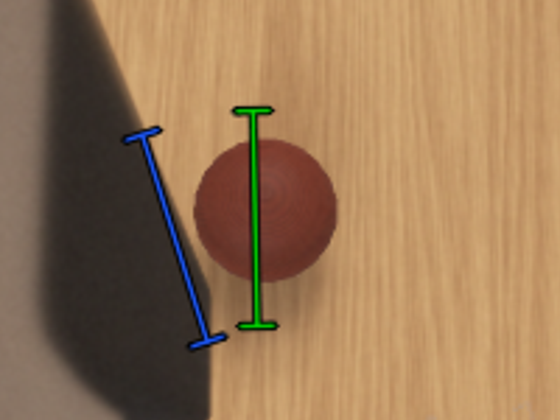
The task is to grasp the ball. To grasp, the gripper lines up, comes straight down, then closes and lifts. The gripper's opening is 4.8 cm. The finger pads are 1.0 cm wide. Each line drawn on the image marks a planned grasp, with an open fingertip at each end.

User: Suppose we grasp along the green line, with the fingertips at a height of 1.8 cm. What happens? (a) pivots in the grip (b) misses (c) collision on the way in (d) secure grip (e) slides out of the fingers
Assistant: d
